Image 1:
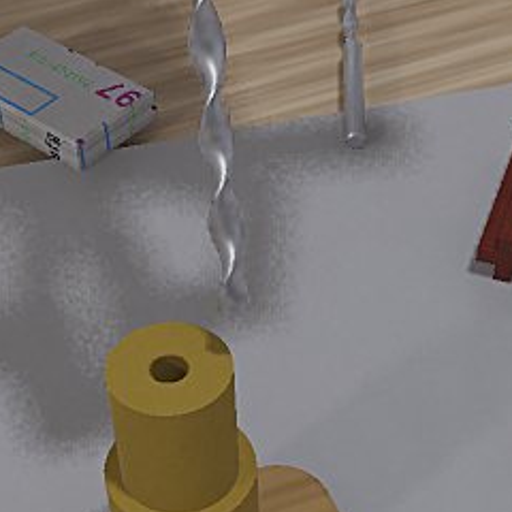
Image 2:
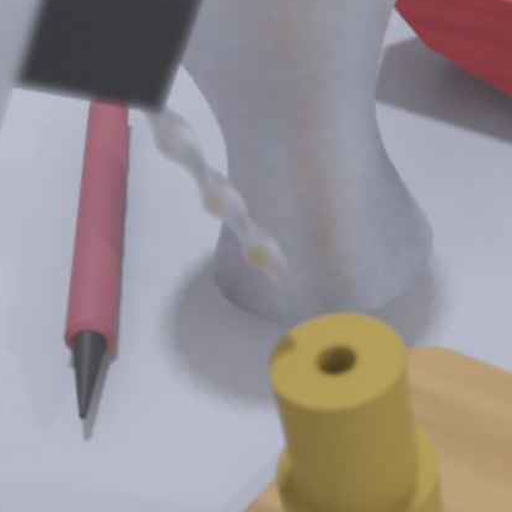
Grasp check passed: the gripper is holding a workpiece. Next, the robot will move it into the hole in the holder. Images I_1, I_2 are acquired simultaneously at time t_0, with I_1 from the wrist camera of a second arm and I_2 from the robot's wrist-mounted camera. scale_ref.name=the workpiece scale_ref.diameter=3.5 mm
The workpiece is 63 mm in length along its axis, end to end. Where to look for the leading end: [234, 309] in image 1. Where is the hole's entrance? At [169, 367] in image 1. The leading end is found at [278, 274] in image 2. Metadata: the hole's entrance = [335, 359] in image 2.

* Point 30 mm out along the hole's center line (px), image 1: [142, 134]
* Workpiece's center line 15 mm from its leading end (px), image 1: [219, 167]
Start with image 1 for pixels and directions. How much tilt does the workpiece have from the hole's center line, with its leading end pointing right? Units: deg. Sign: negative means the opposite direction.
2
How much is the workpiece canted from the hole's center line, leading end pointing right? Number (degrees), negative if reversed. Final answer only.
2
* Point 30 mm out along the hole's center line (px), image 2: [289, 103]
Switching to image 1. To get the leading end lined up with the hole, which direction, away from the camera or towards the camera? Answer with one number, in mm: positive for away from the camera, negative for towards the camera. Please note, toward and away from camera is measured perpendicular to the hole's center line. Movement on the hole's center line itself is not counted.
-0.6
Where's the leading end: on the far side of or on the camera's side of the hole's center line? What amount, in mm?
0.6 mm to the far side
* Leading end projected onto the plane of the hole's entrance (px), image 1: [236, 358]
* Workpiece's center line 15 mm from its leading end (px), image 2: [210, 186]
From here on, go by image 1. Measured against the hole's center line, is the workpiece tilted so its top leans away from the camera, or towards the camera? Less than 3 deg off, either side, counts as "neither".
Away
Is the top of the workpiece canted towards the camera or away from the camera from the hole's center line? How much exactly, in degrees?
20 deg away
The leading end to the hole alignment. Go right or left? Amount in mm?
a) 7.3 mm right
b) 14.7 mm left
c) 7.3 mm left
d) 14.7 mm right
c
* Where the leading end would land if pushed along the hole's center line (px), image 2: [289, 326]
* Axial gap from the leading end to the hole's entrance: 7.2 mm
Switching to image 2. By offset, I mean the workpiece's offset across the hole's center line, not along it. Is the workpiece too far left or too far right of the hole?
left
